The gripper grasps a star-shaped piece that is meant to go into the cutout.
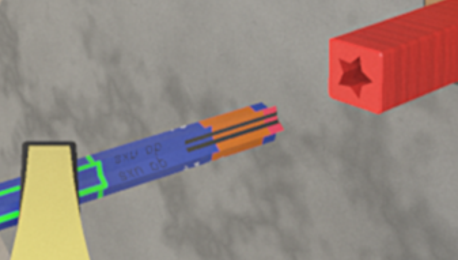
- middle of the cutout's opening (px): (353, 76)
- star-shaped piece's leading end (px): (272, 119)
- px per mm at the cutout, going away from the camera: 3.3
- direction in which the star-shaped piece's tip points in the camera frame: [0.90, -0.22, 0.38]
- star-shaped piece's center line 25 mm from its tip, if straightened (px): (185, 153)
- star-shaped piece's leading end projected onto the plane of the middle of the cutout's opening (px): (334, 95)
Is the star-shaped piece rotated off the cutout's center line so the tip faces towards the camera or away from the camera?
towards
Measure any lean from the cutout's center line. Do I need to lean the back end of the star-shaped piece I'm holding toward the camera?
Yes.
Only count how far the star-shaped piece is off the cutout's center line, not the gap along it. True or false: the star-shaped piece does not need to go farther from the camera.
True
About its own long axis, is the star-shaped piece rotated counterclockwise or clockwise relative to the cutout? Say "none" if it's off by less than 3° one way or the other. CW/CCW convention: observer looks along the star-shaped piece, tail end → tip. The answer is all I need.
clockwise
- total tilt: 11°
